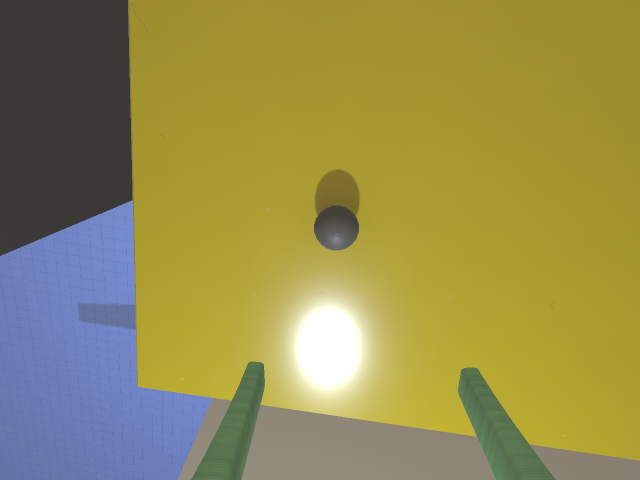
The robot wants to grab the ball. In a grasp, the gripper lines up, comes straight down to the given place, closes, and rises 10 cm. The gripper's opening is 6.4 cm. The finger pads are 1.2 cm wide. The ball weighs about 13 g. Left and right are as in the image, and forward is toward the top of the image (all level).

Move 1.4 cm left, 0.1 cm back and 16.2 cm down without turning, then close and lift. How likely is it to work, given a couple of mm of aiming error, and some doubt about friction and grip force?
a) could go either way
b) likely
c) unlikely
b
